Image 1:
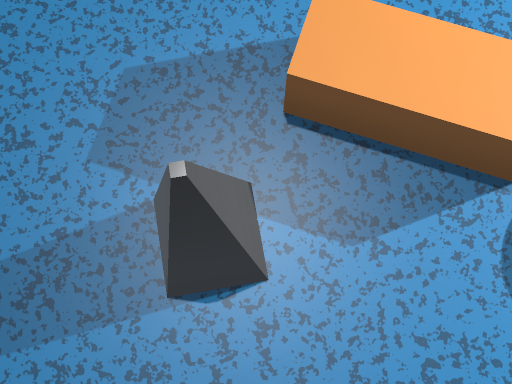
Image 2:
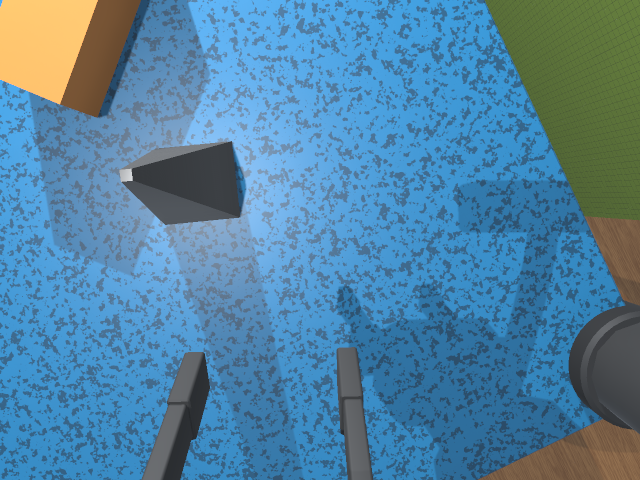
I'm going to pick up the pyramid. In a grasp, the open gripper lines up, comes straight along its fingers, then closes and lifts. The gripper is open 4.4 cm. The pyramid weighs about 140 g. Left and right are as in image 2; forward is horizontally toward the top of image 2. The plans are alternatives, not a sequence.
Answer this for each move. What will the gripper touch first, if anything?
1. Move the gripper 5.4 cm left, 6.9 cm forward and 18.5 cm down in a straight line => The pyramid
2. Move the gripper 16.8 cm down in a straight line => Nothing
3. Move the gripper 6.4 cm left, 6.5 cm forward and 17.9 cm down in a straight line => The pyramid
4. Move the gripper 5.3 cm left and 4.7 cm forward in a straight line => Nothing
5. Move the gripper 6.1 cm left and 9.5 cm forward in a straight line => Nothing
